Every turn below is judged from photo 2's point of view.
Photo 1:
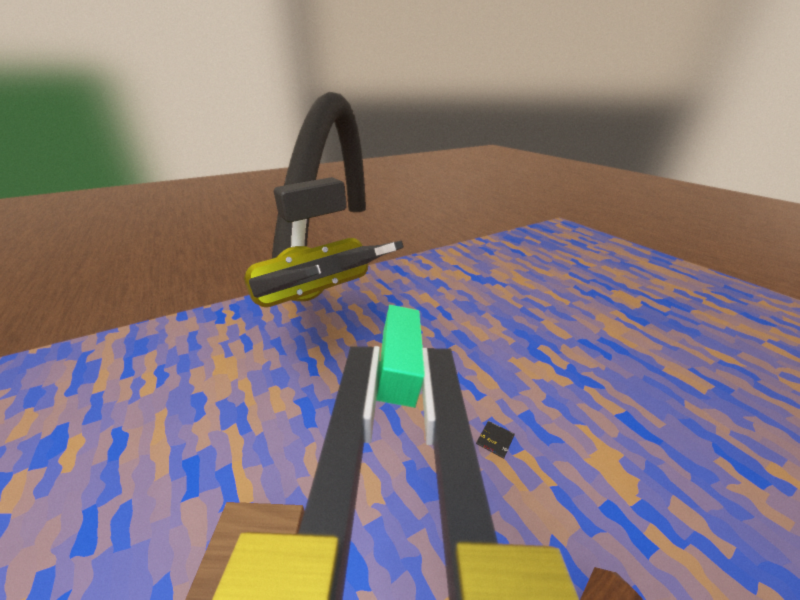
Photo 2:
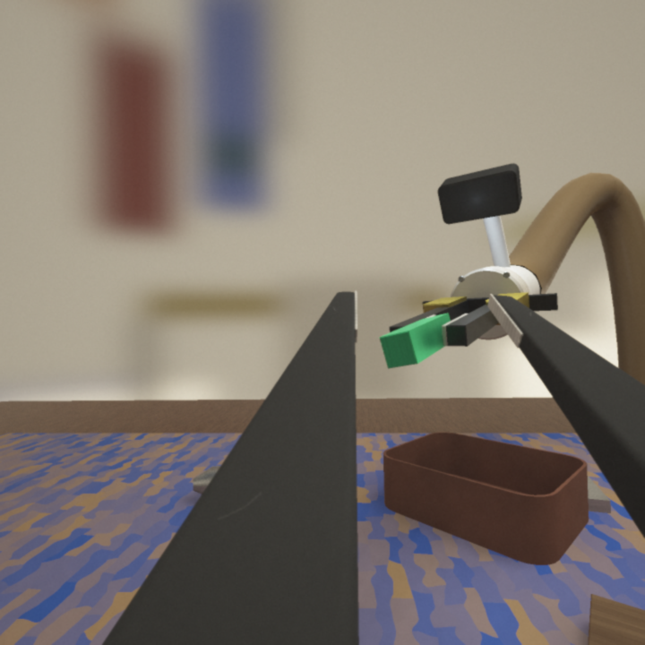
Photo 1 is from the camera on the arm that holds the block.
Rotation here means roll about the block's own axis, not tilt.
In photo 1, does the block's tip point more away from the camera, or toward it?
away
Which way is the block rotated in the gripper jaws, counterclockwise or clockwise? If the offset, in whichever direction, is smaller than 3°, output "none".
counterclockwise
